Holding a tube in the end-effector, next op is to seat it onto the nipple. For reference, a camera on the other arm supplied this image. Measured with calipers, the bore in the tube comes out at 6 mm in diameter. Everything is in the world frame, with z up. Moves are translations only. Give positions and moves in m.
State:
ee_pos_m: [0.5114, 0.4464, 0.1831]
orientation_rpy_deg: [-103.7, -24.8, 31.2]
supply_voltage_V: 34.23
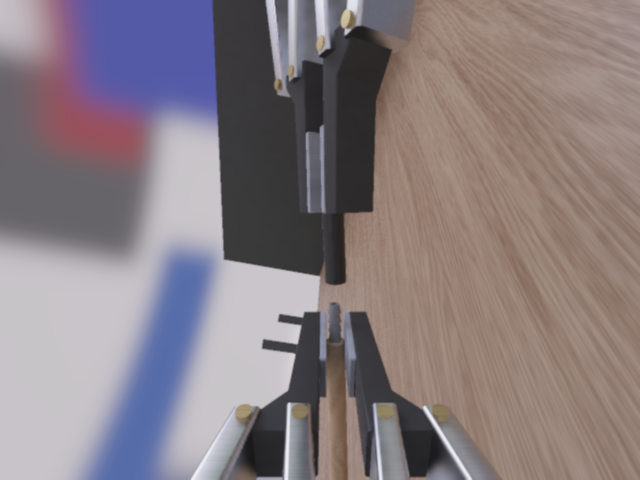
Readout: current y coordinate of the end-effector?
0.4464
